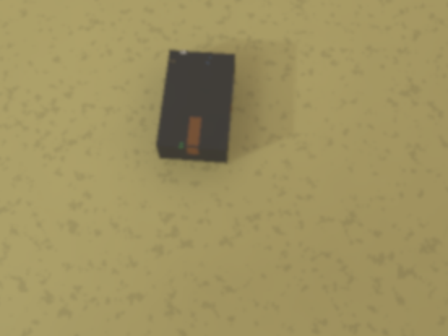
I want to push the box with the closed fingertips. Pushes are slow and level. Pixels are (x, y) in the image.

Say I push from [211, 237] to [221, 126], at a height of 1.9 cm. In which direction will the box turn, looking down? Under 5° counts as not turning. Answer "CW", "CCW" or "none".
CCW
